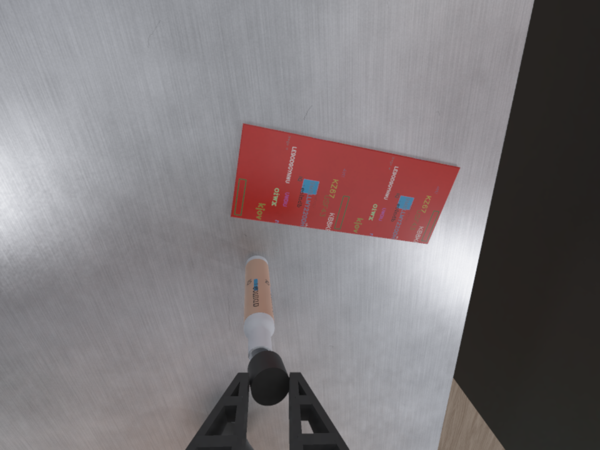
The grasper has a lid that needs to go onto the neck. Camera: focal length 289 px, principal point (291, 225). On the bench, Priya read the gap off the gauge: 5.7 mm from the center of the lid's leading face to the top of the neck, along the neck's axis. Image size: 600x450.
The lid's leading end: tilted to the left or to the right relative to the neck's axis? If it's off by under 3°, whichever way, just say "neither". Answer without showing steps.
left
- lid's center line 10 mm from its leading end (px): (269, 382)
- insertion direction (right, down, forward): [-0.13, -0.40, 0.91]
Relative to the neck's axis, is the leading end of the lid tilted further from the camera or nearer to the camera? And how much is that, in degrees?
further, 19.1°
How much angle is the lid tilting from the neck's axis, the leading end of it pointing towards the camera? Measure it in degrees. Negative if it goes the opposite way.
-19.1
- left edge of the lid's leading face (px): (247, 370)
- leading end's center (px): (265, 367)
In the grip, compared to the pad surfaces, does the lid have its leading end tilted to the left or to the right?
left
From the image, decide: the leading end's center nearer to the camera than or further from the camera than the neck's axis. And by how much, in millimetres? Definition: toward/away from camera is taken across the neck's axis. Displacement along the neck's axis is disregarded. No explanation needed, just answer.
further, 0.7 mm
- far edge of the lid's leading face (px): (266, 384)
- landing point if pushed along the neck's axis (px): (264, 356)
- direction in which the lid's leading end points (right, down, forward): [-0.24, -0.08, 0.97]
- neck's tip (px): (260, 355)
